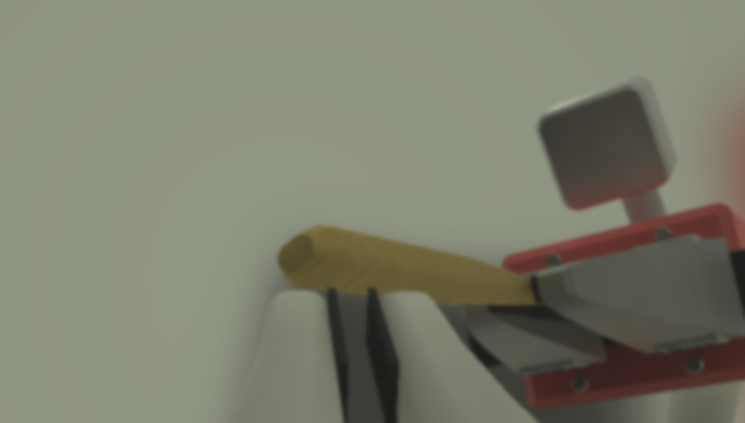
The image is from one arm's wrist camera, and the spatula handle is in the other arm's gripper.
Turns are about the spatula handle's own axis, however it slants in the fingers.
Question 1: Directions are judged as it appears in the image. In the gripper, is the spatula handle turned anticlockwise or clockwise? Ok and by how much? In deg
21 degrees anticlockwise
